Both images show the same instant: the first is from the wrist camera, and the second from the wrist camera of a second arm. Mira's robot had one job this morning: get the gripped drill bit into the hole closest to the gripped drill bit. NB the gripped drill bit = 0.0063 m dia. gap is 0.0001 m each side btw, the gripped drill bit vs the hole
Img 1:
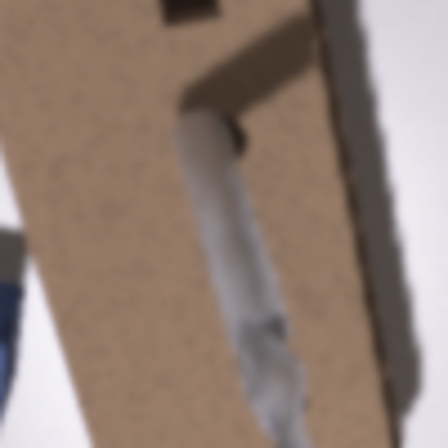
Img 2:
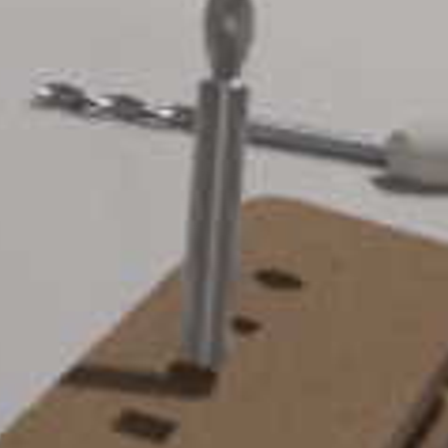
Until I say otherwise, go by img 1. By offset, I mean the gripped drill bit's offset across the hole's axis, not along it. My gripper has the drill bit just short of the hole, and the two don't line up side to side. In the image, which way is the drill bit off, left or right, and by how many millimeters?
Left, 3 mm
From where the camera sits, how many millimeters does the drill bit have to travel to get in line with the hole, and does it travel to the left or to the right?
3 mm, to the right
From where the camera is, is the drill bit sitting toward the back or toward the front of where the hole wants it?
front
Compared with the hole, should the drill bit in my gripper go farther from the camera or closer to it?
It should go farther from the camera.
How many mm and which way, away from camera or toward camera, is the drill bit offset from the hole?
2 mm toward the camera.
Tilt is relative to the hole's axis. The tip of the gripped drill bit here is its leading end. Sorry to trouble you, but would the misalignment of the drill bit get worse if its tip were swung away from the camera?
No
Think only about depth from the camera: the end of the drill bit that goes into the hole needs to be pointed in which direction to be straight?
Away from the camera
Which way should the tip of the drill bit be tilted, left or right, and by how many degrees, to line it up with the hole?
Right, 17.4 degrees
